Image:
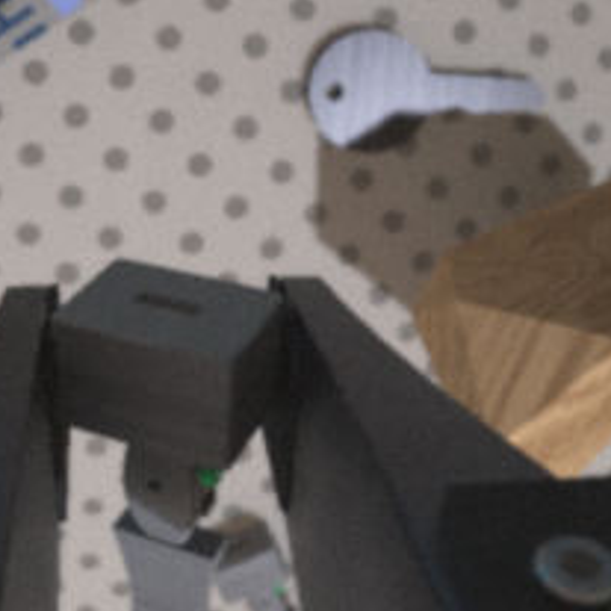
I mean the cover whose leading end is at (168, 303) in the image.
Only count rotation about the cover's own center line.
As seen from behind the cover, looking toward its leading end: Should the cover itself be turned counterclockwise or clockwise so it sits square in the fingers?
clockwise

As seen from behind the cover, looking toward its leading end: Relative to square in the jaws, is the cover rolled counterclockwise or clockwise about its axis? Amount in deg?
counterclockwise, 29.2°

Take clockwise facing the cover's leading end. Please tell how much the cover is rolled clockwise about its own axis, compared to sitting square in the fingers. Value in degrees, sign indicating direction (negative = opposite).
29.2
